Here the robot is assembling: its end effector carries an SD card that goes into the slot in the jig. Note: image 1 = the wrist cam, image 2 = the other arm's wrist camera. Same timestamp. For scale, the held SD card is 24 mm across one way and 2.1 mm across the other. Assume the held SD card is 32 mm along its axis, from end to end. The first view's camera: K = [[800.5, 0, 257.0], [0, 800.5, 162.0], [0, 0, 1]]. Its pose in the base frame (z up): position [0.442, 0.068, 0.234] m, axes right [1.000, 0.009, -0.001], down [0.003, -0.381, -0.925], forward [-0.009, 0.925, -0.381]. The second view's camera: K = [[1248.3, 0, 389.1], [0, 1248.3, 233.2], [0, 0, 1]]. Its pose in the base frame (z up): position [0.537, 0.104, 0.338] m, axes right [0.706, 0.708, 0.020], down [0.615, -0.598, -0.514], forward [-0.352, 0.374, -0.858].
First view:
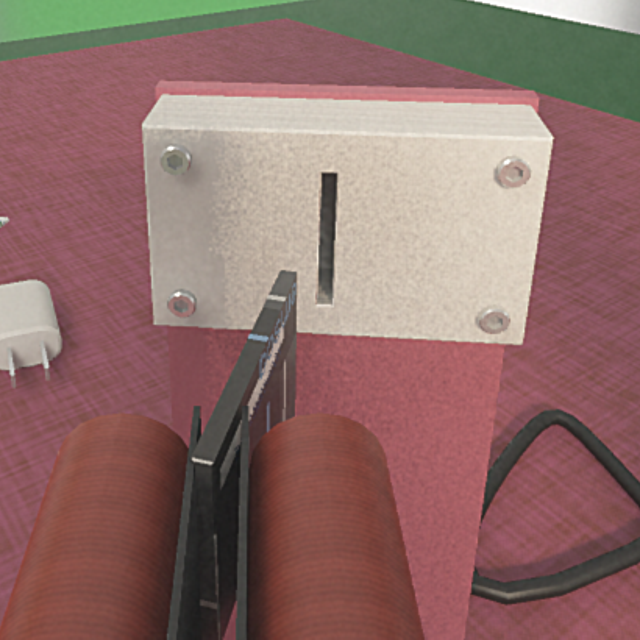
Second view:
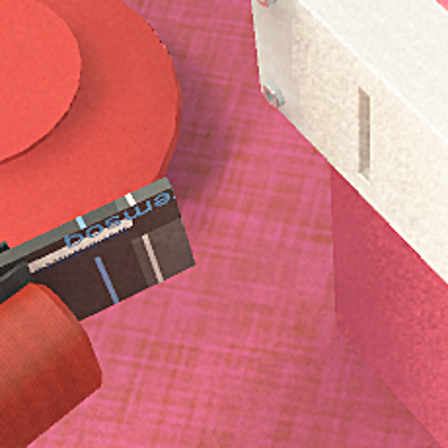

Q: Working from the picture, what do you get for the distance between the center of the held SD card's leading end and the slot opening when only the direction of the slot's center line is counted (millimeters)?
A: 33
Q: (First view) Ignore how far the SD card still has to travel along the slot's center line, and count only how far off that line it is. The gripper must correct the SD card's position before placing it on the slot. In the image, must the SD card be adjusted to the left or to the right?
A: To the right
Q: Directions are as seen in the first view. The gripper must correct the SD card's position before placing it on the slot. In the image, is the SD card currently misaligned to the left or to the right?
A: To the left
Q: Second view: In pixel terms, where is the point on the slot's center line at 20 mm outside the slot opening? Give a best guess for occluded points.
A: [265, 203]
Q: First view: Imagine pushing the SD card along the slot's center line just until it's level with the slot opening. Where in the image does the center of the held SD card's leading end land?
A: [300, 233]
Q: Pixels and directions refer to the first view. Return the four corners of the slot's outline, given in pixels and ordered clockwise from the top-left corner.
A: [321, 173], [337, 173], [332, 305], [316, 304]
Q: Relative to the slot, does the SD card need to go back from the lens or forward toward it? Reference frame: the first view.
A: Back from the lens, 1 mm.
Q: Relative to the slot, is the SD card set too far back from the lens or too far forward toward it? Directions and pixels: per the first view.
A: Too far forward toward the lens, 1 mm.
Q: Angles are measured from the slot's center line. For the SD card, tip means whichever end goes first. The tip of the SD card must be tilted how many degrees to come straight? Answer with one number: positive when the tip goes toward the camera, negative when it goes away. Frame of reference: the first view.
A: -2°
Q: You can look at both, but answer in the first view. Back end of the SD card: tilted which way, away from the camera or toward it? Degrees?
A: Away from the camera, 2°
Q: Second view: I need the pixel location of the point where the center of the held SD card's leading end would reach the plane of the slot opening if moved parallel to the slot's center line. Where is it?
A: [346, 115]
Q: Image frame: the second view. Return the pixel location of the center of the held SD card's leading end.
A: [182, 222]
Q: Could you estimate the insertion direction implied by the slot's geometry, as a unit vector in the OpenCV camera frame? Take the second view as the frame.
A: [0.77, -0.54, 0.34]
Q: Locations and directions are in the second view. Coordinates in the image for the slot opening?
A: [363, 137]
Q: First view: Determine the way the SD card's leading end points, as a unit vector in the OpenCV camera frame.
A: [0.27, -0.40, 0.88]
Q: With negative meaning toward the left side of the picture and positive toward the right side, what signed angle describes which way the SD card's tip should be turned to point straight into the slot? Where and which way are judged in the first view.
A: -10°
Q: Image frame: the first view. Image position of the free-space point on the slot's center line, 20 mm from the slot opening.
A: [324, 307]
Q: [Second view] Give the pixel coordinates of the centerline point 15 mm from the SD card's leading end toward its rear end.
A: [92, 265]
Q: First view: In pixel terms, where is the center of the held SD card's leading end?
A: [288, 350]
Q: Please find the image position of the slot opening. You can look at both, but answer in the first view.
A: [327, 241]
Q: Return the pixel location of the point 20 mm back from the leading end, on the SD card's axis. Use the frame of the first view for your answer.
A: [243, 464]
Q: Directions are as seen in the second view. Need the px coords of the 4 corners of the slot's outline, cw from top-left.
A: [358, 85], [369, 96], [368, 184], [358, 173]
